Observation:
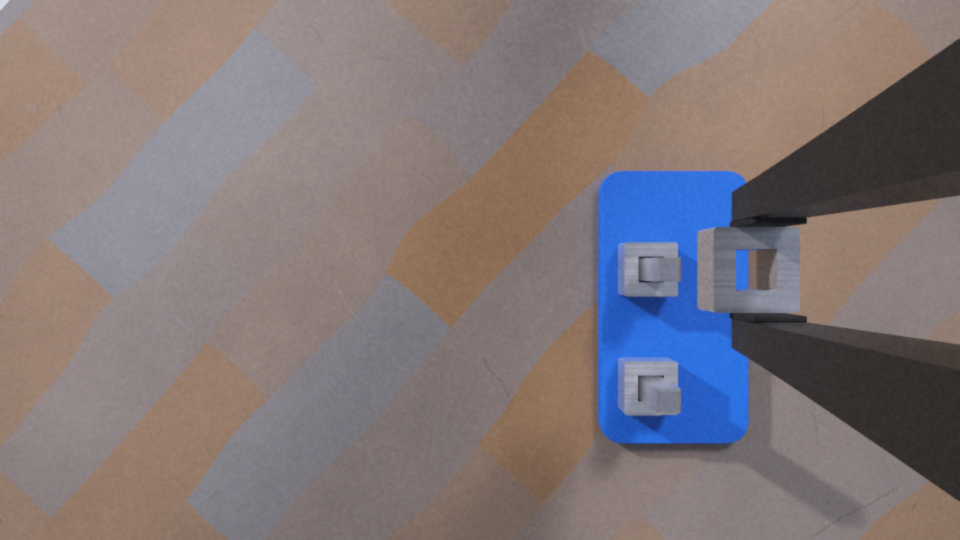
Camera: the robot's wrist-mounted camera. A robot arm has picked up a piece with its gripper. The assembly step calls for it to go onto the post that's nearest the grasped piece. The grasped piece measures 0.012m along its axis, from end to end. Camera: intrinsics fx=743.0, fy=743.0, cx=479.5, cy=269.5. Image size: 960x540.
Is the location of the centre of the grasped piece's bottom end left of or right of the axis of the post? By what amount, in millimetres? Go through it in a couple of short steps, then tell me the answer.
Leading end at [737, 269], post at [669, 269]
Gap along the axis ≈ 60.0 mm
Pushed straight on, it lands at [670, 269]
Its miss has a component of 0.7 px right
Scale that way ≈ 3.18 px/mm
Offset = 0.7 / 3.18 = 0.2 mm
=> right, 0.2 mm
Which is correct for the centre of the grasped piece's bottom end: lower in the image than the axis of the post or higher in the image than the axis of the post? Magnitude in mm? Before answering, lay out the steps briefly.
Leading end at [737, 269], post at [669, 269]
Gap along the axis ≈ 60.0 mm
Pushed straight on, it lands at [670, 269]
Its miss has a component of 0.0 px up in the image
Scale that way ≈ 3.18 px/mm
Offset = 0.0 / 3.18 = 0.0 mm
=> 0.0 mm
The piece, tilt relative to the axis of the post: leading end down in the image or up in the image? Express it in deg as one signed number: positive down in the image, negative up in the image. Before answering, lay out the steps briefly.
Leading end at [737, 269]
10 mm back along its center line: [752, 269]
If it were straight, that would be at [753, 270]
The difference has a component of 0.1 px up in the image
At about 4.55 px/mm, that's 0.1 / 4.55 = 0.0 mm
Its back end leans asin(0.0 / 10) = 0° that way
=> 0
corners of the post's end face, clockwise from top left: [659, 259], [679, 259], [679, 279], [659, 279]
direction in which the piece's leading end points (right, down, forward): [0.00, 0.00, 1.00]
